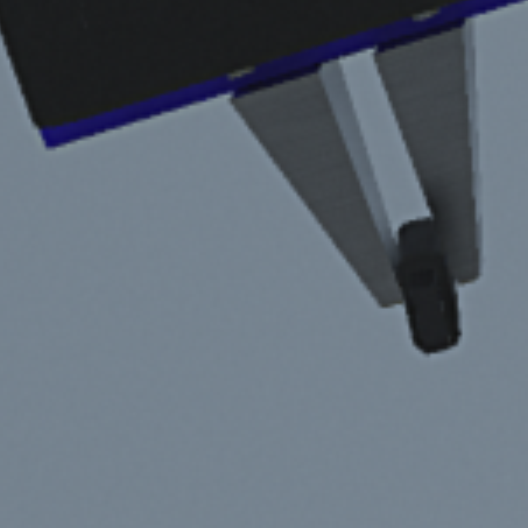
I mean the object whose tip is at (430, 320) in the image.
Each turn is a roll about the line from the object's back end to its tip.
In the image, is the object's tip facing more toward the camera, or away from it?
Toward
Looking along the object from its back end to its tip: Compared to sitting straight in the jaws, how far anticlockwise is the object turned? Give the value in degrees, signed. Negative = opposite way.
7
